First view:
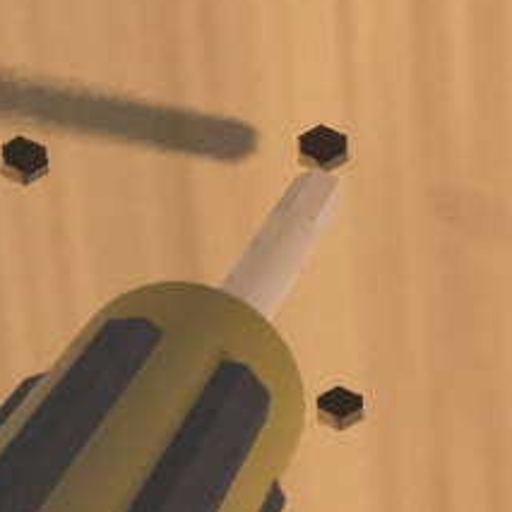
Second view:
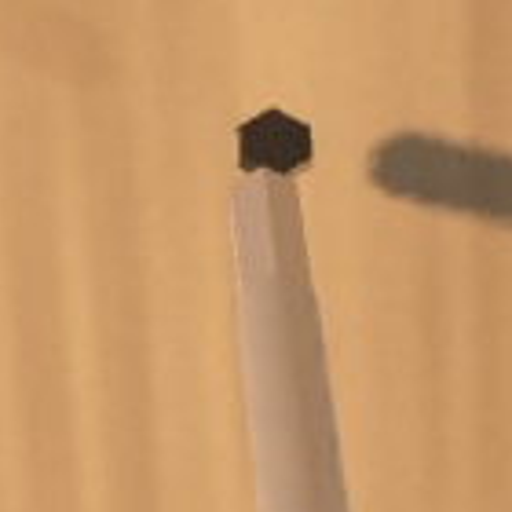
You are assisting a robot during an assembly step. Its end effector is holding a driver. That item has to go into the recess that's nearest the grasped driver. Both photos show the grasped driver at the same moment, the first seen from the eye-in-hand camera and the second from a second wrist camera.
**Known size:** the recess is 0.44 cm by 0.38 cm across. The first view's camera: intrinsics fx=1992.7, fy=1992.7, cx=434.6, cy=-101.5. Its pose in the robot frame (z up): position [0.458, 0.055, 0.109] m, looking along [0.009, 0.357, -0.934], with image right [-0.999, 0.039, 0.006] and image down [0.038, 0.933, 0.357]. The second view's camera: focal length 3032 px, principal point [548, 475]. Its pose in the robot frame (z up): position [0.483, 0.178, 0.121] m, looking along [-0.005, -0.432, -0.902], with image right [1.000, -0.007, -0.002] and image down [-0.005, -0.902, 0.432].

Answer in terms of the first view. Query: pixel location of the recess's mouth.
[322, 149]
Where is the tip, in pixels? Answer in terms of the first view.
[317, 190]
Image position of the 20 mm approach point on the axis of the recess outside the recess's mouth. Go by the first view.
[308, 292]
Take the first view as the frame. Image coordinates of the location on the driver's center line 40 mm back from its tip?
[165, 427]
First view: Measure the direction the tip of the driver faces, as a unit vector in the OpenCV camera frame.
[0.15, -0.17, 0.97]
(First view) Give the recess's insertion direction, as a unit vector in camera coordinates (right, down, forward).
[-0.01, -0.36, 0.93]
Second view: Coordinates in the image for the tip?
[263, 197]
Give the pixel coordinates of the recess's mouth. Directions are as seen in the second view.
[274, 147]
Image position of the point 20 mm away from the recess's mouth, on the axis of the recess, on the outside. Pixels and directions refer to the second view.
[237, 295]
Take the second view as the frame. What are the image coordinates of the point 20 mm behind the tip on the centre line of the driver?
[294, 433]
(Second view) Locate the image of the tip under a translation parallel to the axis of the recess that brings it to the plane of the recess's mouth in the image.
[274, 151]
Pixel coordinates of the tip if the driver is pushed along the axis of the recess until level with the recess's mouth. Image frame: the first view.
[322, 146]
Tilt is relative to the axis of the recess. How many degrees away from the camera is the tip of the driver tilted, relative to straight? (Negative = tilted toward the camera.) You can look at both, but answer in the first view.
9.8°
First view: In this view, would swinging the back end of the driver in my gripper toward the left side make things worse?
Yes
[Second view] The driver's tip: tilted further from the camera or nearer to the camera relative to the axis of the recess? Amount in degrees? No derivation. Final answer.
Nearer, 8.5°
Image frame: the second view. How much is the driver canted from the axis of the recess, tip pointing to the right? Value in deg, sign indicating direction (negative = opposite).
-11.0
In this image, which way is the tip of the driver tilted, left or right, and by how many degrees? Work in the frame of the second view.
Left, 11.0 degrees
